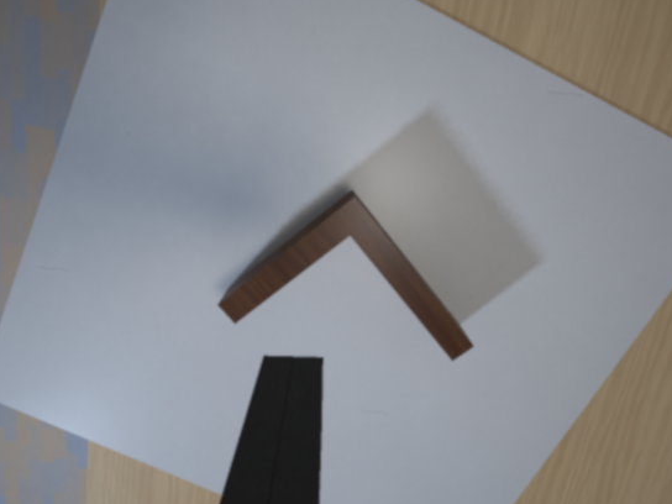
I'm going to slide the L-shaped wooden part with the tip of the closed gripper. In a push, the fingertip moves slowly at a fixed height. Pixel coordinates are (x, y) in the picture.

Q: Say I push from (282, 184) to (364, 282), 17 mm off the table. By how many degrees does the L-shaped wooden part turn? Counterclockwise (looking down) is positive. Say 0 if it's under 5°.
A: 0
